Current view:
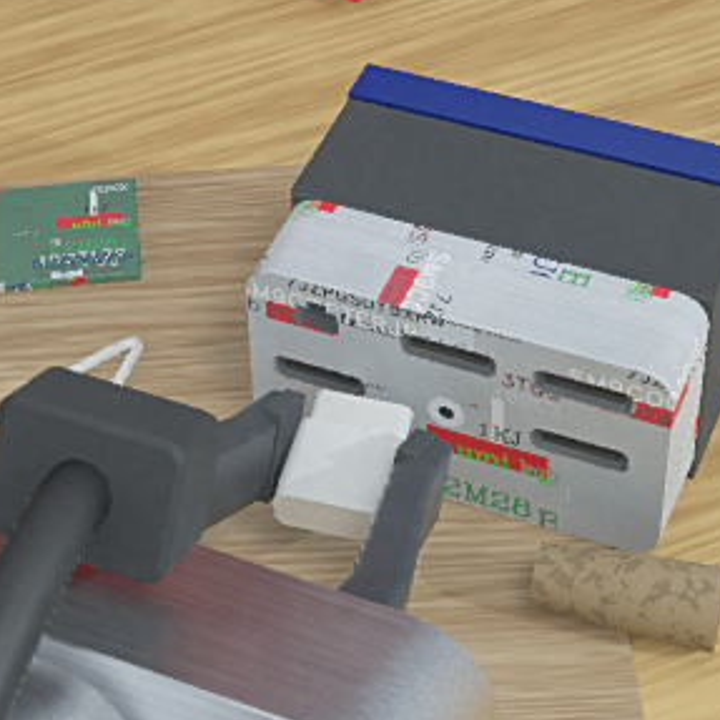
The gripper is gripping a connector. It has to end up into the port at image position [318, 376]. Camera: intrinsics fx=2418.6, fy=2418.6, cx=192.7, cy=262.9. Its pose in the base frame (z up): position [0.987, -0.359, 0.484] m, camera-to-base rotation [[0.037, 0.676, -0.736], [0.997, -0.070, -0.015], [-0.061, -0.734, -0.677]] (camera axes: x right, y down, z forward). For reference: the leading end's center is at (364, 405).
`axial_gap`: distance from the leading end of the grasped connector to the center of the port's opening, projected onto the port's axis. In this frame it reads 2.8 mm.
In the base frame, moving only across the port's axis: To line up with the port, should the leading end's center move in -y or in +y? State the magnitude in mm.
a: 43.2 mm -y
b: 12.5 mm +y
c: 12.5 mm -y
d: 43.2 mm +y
c

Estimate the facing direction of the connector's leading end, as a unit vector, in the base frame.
[-0.94, 0.34, 0.07]

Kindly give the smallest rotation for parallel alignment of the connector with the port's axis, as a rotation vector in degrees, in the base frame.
[-2, -4, -7]

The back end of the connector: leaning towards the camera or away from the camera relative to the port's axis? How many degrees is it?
1° away

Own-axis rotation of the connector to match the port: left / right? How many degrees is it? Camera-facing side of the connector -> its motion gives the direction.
1° left

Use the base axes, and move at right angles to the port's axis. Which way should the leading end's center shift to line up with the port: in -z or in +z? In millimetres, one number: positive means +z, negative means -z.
2.9

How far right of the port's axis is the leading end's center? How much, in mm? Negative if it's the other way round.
14.1

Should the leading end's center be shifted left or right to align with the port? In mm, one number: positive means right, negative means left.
-14.1

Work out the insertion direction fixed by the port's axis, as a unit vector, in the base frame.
[-0.89, 0.45, 0.00]

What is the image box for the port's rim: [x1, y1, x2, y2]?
[273, 357, 364, 396]

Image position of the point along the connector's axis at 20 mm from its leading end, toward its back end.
(344, 464)

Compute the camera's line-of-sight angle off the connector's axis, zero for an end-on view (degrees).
52

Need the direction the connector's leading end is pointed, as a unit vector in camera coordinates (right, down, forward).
[0.30, -0.71, 0.64]

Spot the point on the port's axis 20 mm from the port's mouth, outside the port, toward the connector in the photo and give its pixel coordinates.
(288, 428)

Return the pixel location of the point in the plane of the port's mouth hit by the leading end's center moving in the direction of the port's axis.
(368, 398)

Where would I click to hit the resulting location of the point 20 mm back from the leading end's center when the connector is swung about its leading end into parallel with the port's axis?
(335, 458)

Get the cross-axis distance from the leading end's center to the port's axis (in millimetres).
14.3
